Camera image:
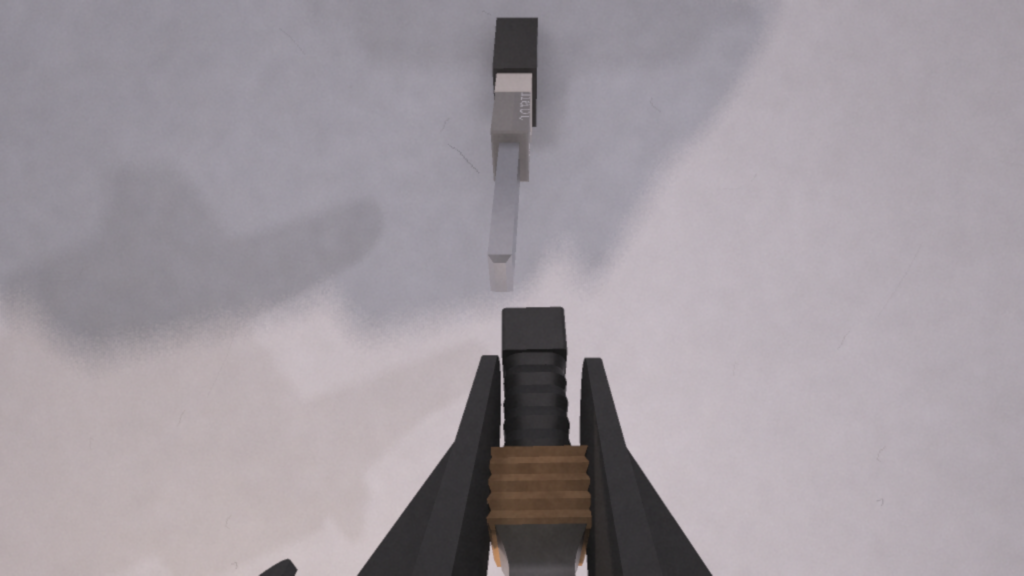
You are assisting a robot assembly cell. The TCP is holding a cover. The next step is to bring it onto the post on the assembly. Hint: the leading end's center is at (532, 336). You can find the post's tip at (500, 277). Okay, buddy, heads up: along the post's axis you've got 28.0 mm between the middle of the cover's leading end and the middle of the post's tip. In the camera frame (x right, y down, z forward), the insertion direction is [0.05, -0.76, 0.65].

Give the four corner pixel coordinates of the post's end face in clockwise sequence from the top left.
(493, 263), (505, 263), (507, 291), (495, 291)

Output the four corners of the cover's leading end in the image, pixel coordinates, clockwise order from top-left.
(501, 306), (564, 305), (560, 363), (505, 364)

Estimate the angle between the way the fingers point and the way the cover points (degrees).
28°

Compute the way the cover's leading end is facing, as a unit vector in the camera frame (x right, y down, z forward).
[0.00, -0.76, 0.65]

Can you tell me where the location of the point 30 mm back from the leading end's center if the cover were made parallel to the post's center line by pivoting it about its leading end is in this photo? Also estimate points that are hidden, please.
(528, 497)

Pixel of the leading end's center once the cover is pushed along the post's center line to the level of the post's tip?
(536, 231)

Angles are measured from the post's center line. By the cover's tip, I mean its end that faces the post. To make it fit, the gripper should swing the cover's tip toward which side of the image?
Right

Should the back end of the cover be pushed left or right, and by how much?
Left, 3°

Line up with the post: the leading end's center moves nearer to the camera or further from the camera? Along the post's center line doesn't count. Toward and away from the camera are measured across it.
further

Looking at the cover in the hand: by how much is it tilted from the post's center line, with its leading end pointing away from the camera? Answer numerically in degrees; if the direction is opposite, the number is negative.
0

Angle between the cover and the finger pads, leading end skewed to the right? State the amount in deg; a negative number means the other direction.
-3
